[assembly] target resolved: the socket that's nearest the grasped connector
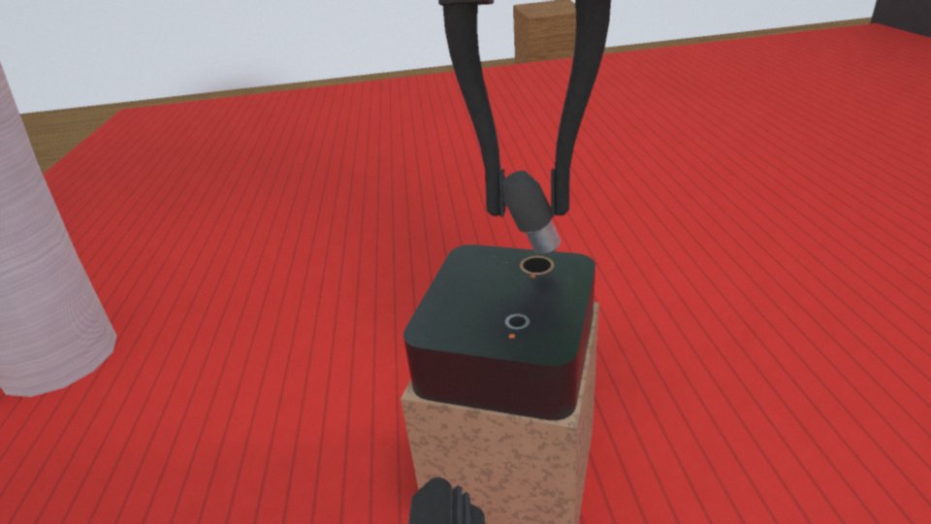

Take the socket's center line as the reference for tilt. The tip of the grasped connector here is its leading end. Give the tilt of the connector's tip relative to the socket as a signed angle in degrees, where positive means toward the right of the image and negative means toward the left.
+22°
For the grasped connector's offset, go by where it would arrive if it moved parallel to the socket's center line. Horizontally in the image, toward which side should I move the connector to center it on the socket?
The left.
